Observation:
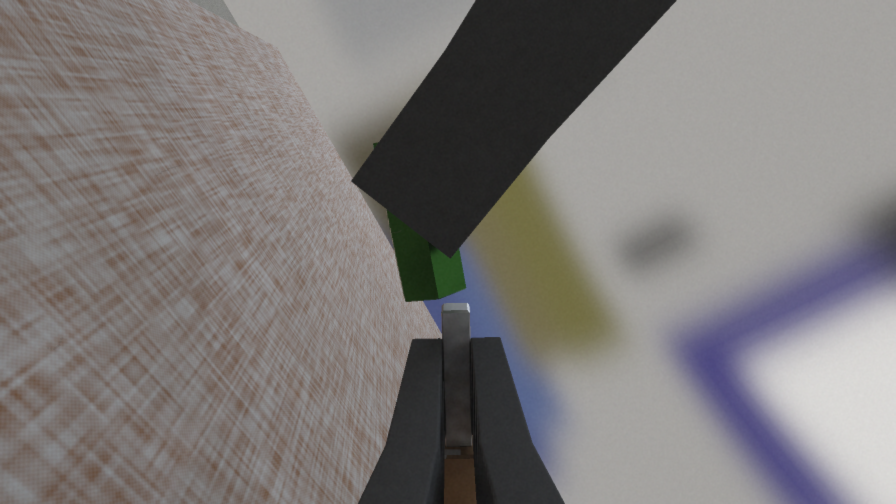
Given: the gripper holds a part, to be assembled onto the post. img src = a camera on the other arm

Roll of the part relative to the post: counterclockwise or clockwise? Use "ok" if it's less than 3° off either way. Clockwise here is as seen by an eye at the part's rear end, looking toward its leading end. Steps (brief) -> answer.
Across its leading end, its midline runs from [404, 294] to [464, 289]
Matched to the post, that would run from [401, 297] to [466, 286]
So it's rolled about 19° clockwise
Answer: clockwise

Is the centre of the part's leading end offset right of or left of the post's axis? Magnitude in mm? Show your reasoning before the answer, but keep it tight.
Leading end at [433, 291], post at [455, 306]
Gap along the axis ≈ 3.2 mm
Pushed straight on, it lands at [434, 305]
Its miss has a component of 21.0 px left
Scale that way ≈ 4.39 px/mm
Offset = 21.0 / 4.39 = 4.8 mm
Answer: 4.8 mm left

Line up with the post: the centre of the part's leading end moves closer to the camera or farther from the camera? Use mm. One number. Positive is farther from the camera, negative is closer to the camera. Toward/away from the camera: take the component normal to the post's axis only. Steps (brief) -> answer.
Leading end at [433, 291], post at [455, 306]
Gap along the axis ≈ 3.2 mm
Pushed straight on, it lands at [434, 305]
Its miss has a component of 1.8 px farther from the camera
Scale that way ≈ 1.32 px/mm
Offset = 1.8 / 1.32 = 1.4 mm
Answer: -1.4

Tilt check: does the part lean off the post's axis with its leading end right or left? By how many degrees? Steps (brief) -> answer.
Leading end at [433, 291]
10 mm back along its center line: [425, 249]
If it were straight, that would be at [432, 248]
The difference has a component of 6.8 px left
At about 4.47 px/mm, that's 6.8 / 4.47 = 1.5 mm
Its rear end leans asin(1.5 / 10) = 9° that way, so its leading end points right
Answer: 9° right
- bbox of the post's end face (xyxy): [443, 302, 467, 310]
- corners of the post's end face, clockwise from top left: [443, 303], [466, 302], [467, 309], [443, 310]
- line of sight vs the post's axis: 73°
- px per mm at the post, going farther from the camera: 1.3
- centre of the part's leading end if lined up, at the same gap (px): [455, 292]
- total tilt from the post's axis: 9°
